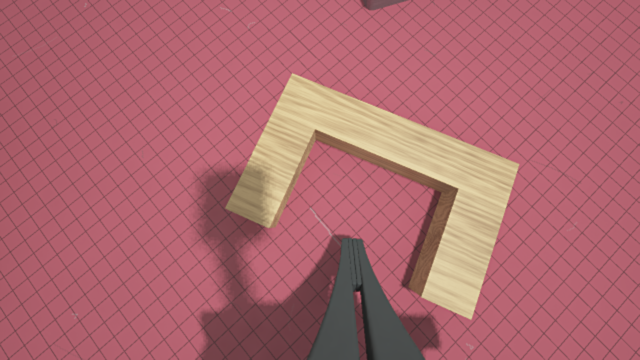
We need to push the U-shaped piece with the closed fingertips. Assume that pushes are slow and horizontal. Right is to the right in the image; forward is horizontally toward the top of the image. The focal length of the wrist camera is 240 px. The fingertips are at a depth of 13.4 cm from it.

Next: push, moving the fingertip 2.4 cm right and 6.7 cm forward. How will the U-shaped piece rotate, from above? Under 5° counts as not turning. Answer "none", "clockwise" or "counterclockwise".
none

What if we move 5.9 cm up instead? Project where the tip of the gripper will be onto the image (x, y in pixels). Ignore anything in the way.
(374, 258)
